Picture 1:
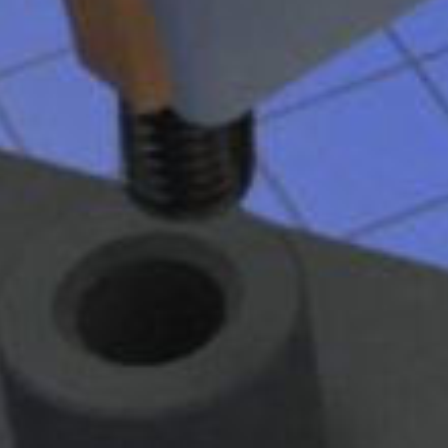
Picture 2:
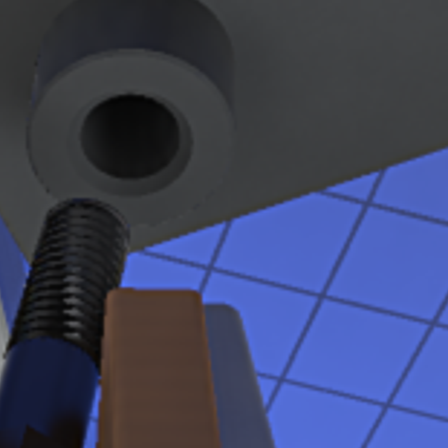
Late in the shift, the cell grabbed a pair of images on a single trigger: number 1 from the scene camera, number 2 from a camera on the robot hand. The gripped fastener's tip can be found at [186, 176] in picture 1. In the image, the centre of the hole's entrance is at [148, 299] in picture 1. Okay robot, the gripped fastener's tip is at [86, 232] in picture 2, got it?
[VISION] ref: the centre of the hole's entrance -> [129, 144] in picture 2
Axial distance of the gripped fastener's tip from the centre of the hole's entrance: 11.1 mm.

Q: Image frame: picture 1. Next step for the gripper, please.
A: Tilt the gripped fastener's tail end 5 degrees left and 3 degrees away from the camera, pivoting on its tip. Shift the gripped fastener 3.3 mm left and 1.7 mm away from the camera. Then push it straight in.
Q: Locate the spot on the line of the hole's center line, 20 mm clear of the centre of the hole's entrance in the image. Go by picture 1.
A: [108, 52]
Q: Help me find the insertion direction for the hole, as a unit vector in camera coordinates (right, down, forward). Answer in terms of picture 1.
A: [-0.01, 0.74, 0.67]
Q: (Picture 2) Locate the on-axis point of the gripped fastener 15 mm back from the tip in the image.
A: [57, 347]
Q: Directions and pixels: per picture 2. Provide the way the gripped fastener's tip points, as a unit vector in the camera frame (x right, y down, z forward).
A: [0.21, -0.72, 0.66]
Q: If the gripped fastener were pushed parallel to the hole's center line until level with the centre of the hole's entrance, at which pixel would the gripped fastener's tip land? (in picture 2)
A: [94, 161]
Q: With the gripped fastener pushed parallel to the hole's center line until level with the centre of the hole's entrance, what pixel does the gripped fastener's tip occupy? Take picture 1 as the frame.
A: [206, 309]
